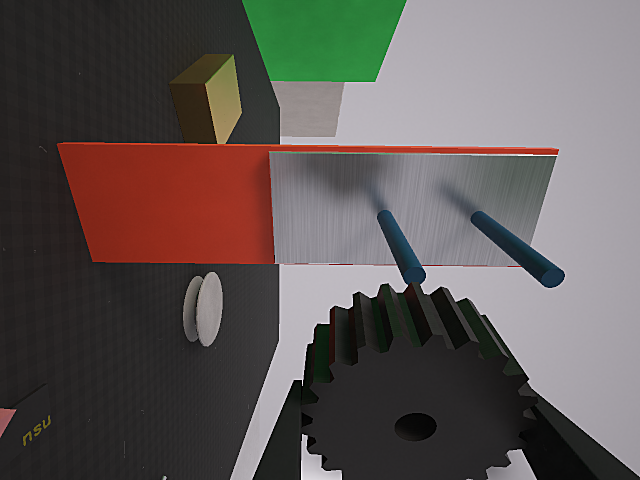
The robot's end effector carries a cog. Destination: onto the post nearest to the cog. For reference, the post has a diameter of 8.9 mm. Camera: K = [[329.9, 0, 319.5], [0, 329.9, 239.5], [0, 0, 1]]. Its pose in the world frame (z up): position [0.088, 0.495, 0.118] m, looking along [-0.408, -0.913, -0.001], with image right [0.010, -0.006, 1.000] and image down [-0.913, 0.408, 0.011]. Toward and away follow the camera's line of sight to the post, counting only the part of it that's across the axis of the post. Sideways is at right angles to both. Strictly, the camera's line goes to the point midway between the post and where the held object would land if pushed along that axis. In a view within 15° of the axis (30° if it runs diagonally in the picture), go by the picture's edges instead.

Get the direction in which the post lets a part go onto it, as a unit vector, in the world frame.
[0.00, -1.00, 0.00]
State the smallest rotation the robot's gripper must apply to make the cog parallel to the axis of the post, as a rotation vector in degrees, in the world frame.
[2, 0, 0]
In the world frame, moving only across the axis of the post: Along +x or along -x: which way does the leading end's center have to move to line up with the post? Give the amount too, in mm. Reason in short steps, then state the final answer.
Move right ≈ 14.5 mm, along [0.41, 0.00, 0.91]
Move farther from the camera ≈ 4.1 mm, along [-0.91, 0.00, 0.41]
x: 14.5 × 0.41 + 4.1 × -0.91 = 2.2 mm
Final answer: +x, 2.2 mm
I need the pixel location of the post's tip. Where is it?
(414, 276)
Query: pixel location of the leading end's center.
(399, 362)
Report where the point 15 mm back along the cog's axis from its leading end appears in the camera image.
(411, 410)
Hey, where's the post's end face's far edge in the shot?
(417, 285)
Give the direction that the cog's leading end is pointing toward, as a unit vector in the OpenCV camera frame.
[0.04, -0.41, 0.91]
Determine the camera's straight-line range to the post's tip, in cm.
13.5 cm
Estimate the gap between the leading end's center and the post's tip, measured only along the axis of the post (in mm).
43.2 mm
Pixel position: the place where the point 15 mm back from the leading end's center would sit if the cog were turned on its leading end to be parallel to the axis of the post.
(413, 410)
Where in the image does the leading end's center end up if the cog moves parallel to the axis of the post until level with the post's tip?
(376, 281)
